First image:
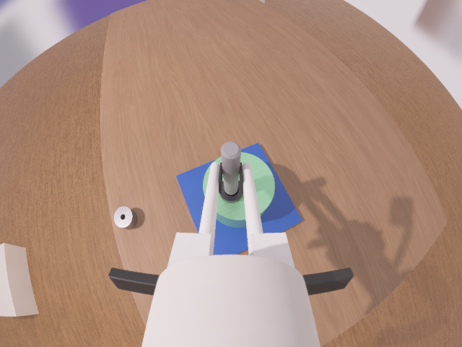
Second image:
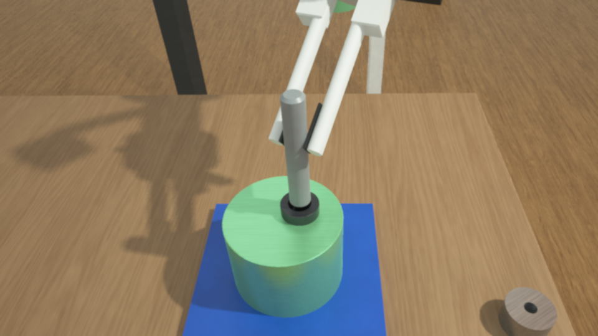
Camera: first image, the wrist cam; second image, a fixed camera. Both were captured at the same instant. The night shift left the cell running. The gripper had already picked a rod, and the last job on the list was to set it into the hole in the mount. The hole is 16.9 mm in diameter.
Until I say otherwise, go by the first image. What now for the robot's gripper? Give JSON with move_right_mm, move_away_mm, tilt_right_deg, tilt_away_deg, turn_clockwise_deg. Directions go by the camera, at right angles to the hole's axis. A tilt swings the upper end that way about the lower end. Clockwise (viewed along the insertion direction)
{"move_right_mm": 0.5, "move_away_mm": 0.3, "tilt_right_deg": 0, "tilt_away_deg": 0, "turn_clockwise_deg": 0}
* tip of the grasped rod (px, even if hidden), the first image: x=231, y=188
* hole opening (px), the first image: x=231, y=189
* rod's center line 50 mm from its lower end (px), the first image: x=231, y=170
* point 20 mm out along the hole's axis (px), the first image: x=231, y=183
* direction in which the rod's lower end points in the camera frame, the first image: [0.00, 0.40, 0.92]
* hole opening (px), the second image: x=299, y=202
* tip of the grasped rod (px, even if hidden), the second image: x=300, y=201
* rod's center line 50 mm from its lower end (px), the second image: x=296, y=146
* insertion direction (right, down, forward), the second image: [0.05, 0.75, 0.66]
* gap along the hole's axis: 2 mm
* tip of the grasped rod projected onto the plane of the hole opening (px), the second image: x=300, y=202
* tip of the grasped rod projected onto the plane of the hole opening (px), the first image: x=231, y=189
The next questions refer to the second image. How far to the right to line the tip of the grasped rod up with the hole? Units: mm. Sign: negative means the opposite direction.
-1
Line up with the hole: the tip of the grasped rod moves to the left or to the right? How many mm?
left, 1 mm
